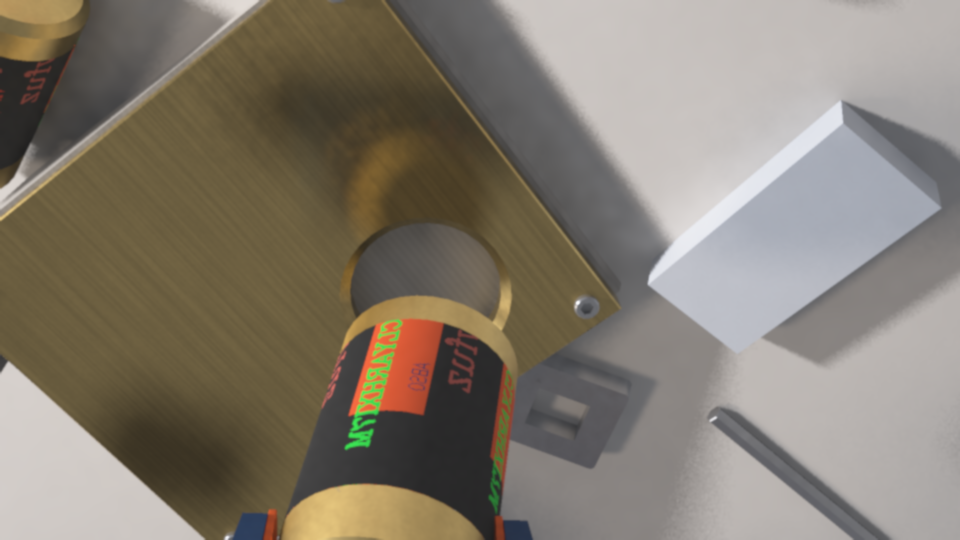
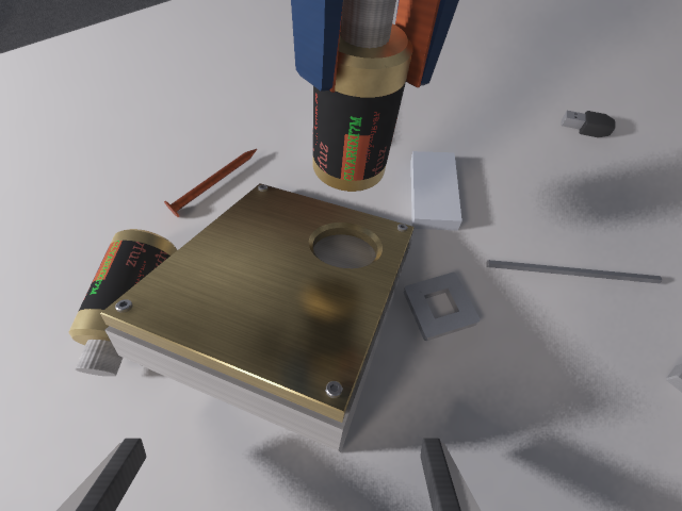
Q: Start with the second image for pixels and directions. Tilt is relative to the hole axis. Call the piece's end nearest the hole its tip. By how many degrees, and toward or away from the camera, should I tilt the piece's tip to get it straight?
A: 16 degrees, toward the camera.
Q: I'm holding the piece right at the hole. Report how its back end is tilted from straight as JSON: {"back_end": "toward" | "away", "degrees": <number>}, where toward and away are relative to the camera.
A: {"back_end": "toward", "degrees": 16}
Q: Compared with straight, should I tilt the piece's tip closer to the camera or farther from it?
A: Closer to the camera.
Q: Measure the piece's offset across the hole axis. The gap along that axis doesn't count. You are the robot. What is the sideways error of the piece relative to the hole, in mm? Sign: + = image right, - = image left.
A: -2.9 mm
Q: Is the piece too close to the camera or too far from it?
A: Too far
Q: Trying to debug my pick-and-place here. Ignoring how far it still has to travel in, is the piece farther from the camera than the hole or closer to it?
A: Farther
